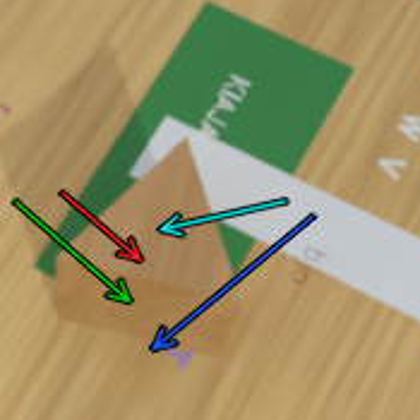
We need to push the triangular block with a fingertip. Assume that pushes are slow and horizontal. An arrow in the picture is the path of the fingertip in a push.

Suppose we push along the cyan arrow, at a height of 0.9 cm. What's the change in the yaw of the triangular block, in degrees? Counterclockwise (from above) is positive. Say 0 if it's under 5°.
34
